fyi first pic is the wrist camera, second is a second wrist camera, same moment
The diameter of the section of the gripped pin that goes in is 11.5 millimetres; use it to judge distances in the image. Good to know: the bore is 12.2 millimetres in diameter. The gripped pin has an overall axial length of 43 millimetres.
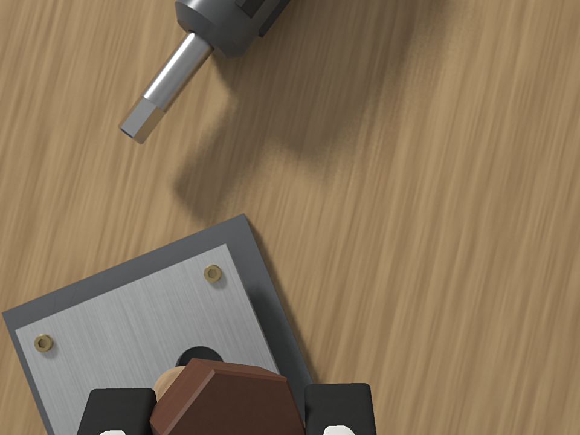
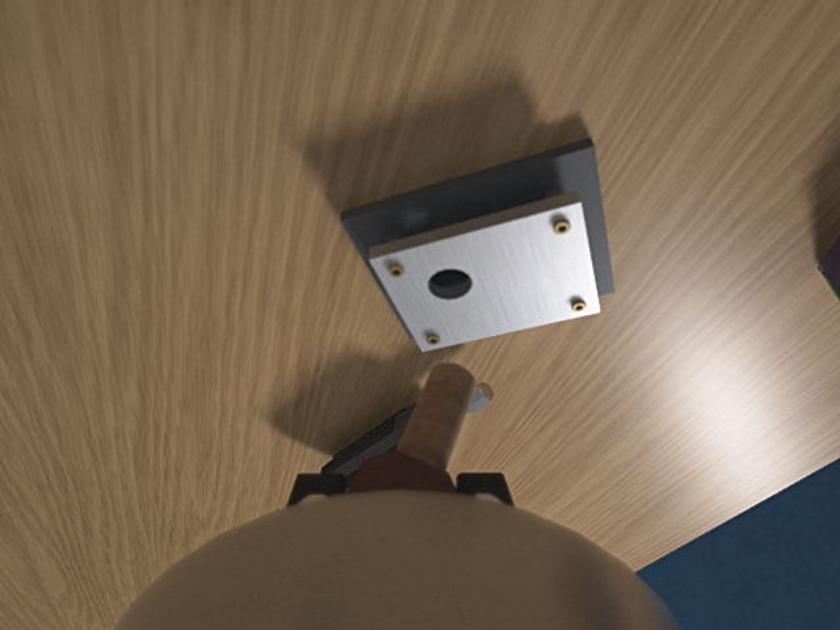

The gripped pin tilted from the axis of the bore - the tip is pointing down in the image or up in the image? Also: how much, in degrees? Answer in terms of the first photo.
Down, 0.5°
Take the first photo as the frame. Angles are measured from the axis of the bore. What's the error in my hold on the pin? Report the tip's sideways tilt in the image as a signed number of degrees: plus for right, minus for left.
-20.9°
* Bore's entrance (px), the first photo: [200, 371]
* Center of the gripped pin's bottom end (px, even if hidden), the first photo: [179, 394]
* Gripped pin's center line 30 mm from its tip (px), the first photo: [217, 425]
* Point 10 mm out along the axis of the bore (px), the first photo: [193, 378]
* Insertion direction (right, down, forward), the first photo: [0.02, 0.06, 1.00]
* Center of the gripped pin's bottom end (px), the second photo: [455, 374]
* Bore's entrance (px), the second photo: [450, 284]
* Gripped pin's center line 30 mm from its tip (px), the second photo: [411, 485]
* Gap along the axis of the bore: 29.7 mm
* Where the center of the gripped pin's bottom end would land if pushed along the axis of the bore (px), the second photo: [449, 284]
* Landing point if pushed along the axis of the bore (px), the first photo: [200, 371]
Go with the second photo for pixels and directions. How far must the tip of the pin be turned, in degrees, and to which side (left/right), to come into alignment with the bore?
20.8 degrees, left
